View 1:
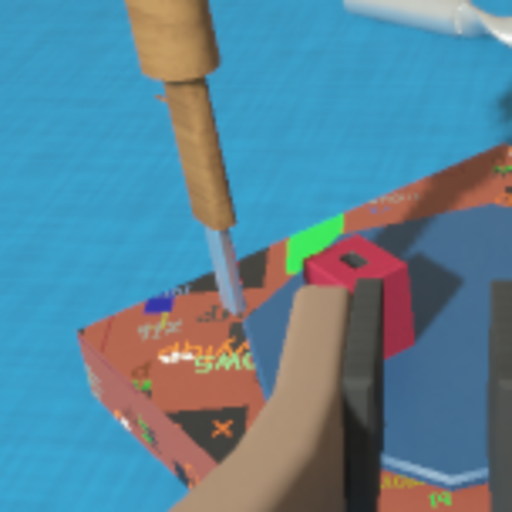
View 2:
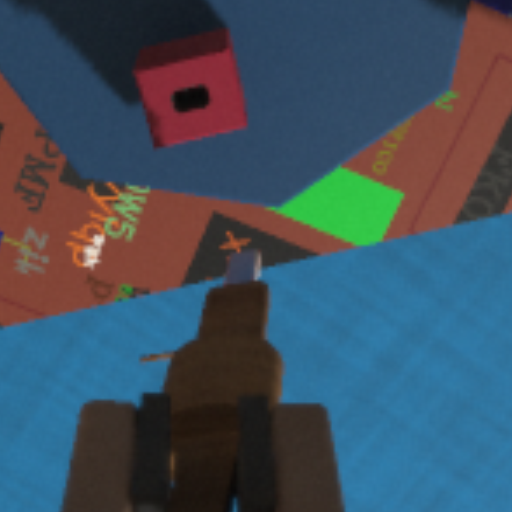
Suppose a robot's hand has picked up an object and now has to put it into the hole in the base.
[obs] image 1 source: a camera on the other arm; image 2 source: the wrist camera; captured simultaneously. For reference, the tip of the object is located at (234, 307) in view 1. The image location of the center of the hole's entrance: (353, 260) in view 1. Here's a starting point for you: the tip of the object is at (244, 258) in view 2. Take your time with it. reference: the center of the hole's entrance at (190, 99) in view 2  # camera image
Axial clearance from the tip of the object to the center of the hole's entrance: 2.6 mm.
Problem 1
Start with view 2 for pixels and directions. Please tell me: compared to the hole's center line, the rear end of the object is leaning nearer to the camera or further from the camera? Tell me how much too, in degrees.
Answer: 1 deg further
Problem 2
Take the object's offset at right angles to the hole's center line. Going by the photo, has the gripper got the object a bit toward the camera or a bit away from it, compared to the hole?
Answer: A bit away from the camera, 19 mm.
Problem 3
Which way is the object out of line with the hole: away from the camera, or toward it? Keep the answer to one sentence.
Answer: It is out of line away from the camera.
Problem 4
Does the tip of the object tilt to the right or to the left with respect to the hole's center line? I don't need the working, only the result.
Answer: Right
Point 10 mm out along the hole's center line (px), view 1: (346, 196)
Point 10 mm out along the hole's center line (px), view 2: (188, 118)
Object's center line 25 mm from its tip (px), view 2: (230, 340)
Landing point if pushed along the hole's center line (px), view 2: (244, 251)
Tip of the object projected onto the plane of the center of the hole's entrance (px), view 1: (237, 323)
